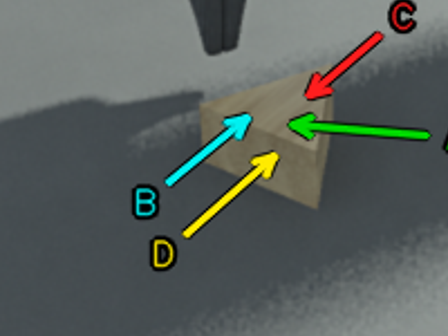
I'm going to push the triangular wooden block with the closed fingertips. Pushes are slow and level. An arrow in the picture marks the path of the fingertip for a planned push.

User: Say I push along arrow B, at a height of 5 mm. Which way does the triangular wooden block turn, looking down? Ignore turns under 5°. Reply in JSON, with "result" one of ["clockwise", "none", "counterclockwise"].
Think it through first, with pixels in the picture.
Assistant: The push goes from [169, 181] to [246, 118].
In the picture, it goes mostly right.
The center of mass is at [283, 133]. Projected to the push's height, it's at [284, 148].
The push's line passes above the center of mass.
Pushing right, above the center of mass, turns it clockwise.
Answer: {"result": "clockwise"}
